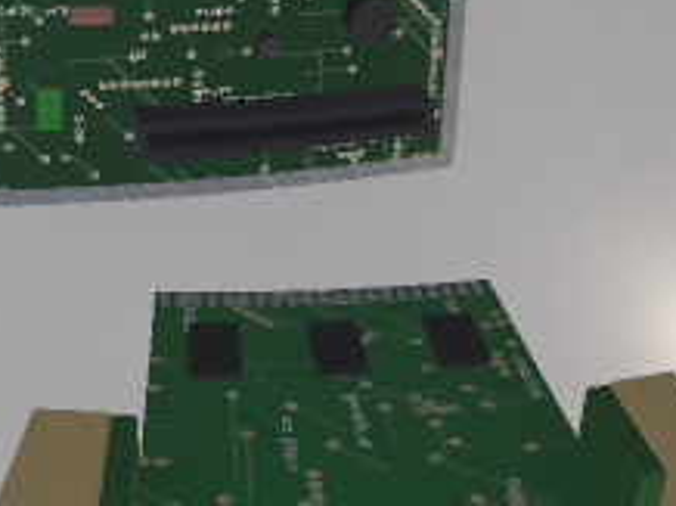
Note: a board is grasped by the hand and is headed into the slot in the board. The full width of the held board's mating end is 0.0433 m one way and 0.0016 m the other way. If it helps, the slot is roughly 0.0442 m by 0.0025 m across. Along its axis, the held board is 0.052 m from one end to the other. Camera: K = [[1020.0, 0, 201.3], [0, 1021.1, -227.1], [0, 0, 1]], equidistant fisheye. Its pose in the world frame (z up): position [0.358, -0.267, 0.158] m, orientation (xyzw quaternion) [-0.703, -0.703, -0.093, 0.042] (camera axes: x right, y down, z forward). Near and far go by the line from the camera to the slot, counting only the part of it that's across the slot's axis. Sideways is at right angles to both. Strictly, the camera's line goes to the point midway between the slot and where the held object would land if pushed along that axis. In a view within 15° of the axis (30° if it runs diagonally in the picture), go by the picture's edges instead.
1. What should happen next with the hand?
Tilt the board's back end 8° right and 9° farther from the camera, pivoting on its leading end. Move the board 8.4 mm right and 4.8 mm closer to the camera. Then push it straight in.
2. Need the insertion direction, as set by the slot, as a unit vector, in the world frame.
[0.00, 0.00, -1.00]
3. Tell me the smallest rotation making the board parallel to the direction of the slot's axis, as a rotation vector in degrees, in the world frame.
[-11, 4, 0]
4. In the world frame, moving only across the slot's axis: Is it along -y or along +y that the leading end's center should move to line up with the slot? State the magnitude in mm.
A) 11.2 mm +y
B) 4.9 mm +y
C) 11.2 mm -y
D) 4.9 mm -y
B
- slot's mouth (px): [291, 131]
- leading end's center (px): [324, 294]
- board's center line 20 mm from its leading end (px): [343, 377]
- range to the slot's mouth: 16.3 cm
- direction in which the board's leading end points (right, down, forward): [0.00, 0.00, 1.00]
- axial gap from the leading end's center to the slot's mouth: 34.1 mm
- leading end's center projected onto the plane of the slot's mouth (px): [260, 181]
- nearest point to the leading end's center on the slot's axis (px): [364, 235]
